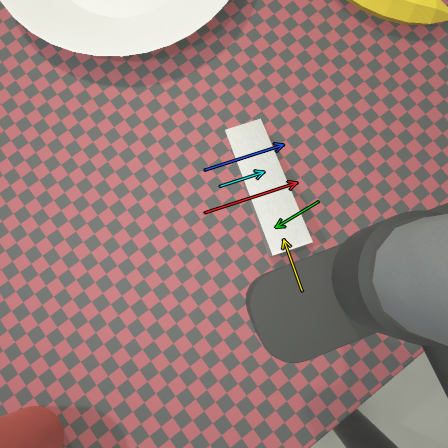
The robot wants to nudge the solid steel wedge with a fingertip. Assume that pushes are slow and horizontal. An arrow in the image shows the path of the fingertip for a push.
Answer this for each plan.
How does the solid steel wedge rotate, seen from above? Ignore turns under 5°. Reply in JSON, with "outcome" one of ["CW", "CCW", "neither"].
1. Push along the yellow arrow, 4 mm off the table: {"outcome": "neither"}
